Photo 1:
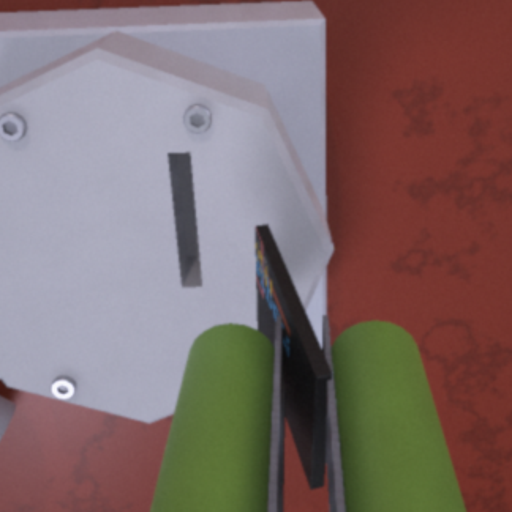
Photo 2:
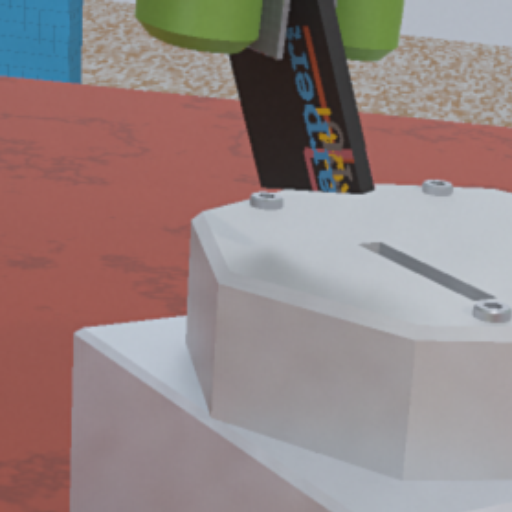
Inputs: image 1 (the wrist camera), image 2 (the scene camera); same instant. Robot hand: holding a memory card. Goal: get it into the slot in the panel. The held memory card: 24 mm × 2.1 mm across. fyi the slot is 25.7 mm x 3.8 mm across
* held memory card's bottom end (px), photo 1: [262, 281]
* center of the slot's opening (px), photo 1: [185, 223]
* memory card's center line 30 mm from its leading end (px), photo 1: [316, 425]
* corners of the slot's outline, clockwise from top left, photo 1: [167, 153], [190, 152], [202, 286], [181, 287]
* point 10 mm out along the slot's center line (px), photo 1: [181, 248]
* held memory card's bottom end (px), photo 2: [316, 189]
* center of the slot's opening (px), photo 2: [425, 270]
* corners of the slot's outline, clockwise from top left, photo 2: [356, 244], [380, 241], [498, 298], [473, 301]
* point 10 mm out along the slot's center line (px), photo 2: [432, 194]
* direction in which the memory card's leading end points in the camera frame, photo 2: [0.20, 0.92, 0.33]
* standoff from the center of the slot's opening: 9.5 mm
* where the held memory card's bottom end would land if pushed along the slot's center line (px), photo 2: [310, 263]
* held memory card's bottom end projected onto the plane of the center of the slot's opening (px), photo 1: [260, 256]
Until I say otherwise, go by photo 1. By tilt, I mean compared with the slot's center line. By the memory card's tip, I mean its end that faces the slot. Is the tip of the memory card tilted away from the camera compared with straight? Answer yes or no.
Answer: no
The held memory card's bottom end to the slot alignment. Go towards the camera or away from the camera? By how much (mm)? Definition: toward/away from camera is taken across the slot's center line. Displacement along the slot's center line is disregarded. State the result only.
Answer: towards, 5.6 mm
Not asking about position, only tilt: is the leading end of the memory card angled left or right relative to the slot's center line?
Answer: left
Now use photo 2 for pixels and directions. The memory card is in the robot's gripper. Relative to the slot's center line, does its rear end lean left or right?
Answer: left
